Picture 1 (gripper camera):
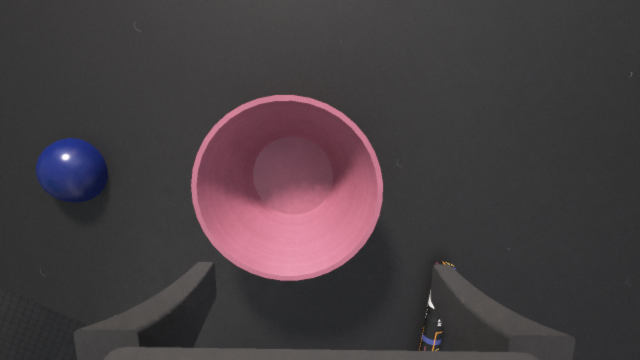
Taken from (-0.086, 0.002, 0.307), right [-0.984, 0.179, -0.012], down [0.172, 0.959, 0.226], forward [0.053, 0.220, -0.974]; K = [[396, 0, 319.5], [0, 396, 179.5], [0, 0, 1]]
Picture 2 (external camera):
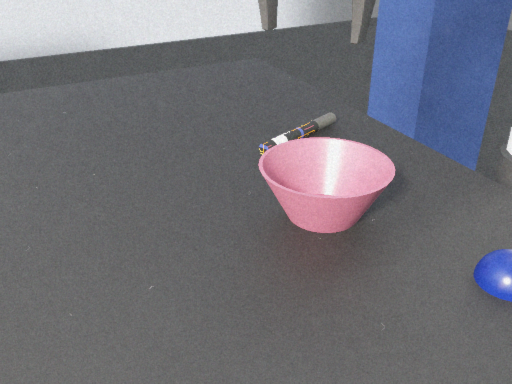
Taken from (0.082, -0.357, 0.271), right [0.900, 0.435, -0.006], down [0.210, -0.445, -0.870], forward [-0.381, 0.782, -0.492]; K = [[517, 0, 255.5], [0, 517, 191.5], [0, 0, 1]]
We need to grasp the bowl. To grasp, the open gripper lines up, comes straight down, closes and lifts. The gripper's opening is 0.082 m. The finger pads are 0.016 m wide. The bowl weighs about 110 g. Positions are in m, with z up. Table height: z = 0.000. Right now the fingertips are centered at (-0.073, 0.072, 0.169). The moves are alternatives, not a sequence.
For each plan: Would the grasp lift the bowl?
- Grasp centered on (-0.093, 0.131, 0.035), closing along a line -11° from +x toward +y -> No
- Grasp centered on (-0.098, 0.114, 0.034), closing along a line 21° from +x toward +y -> No
